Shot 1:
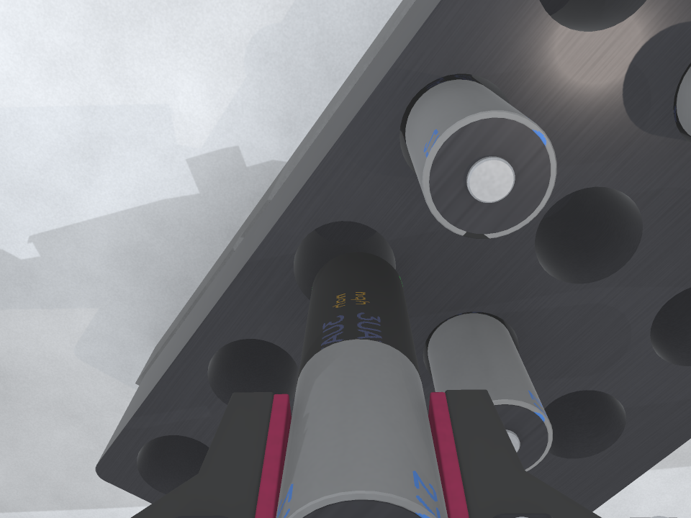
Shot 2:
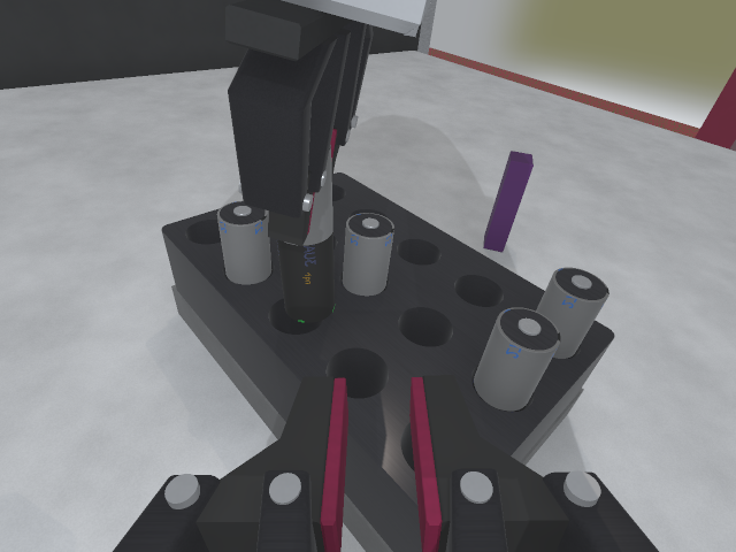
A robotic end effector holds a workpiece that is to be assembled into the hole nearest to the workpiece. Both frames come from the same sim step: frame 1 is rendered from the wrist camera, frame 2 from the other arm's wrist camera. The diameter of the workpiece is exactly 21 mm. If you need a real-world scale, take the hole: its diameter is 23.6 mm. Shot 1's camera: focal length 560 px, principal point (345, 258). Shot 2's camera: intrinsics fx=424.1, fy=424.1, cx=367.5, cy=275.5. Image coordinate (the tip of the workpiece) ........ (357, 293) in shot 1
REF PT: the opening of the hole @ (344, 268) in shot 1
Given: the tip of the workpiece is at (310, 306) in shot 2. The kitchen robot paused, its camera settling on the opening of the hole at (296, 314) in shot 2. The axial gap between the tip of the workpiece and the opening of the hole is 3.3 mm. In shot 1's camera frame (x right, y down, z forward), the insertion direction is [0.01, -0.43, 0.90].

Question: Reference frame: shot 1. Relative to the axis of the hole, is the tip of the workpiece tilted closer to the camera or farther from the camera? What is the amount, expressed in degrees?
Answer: 3° farther
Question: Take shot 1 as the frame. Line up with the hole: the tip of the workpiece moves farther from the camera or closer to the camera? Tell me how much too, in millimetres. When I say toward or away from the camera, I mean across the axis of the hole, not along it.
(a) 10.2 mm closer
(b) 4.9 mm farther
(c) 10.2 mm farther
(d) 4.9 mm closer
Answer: d
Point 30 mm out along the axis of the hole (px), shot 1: (342, 342)
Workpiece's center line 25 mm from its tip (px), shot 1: (358, 352)
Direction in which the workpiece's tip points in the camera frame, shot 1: [0.01, -0.38, 0.92]
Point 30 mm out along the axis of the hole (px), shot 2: (295, 257)
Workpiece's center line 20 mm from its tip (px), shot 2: (307, 268)
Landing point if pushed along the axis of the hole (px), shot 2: (310, 311)
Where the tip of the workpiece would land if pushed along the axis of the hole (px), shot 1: (357, 287)
